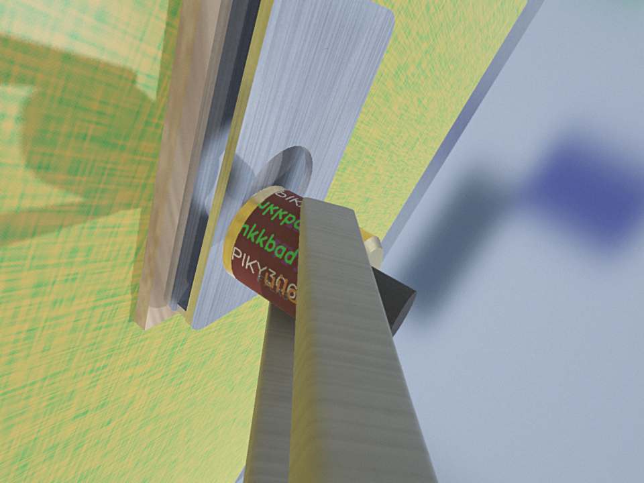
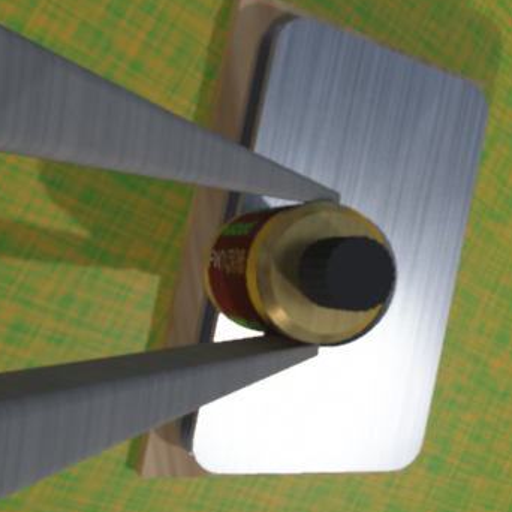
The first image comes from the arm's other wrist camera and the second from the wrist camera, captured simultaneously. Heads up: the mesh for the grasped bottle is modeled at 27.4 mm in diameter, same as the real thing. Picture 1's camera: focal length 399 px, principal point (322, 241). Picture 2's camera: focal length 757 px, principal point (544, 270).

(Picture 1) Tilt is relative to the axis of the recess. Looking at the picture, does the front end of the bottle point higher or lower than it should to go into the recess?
lower
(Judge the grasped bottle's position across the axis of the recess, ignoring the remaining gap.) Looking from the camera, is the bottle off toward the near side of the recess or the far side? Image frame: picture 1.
Near side
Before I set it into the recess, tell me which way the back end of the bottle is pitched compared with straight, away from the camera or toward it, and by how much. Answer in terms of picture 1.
Toward the camera by 4°
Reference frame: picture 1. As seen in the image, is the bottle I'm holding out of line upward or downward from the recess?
downward
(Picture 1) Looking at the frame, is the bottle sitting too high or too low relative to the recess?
Too low
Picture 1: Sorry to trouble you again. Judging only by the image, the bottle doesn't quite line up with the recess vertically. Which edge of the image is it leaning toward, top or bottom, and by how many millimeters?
Bottom, 11.9 mm
